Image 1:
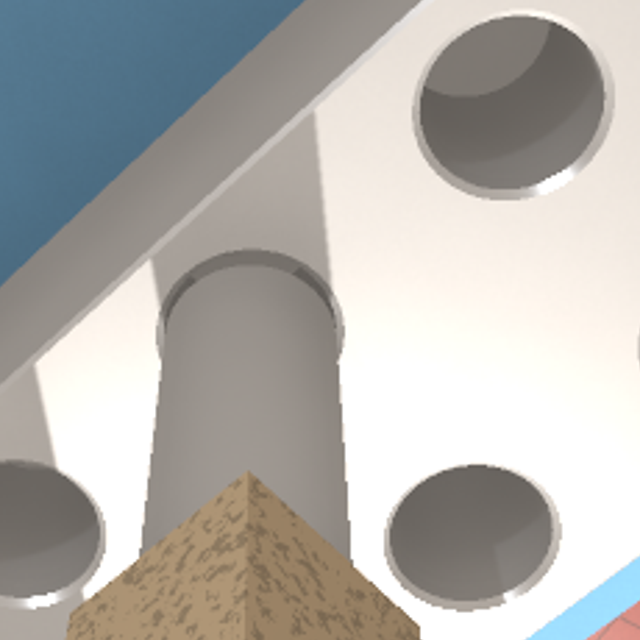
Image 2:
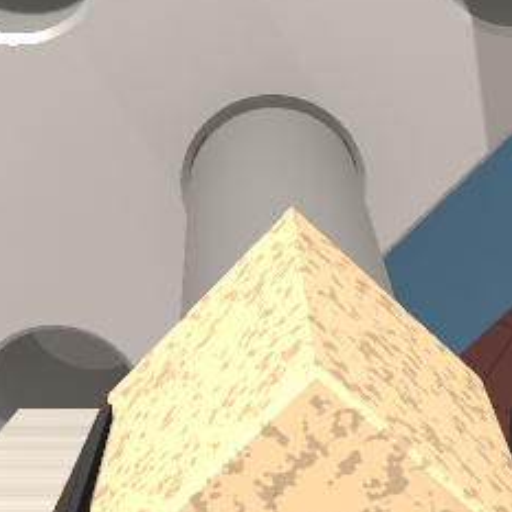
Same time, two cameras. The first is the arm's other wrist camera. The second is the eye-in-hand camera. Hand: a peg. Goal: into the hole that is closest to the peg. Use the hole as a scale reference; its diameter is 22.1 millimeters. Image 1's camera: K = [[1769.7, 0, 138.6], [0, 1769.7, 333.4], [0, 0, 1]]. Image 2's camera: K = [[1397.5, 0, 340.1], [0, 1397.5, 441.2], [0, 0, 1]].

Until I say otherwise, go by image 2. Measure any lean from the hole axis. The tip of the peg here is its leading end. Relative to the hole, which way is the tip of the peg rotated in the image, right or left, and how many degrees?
Left, 3 degrees
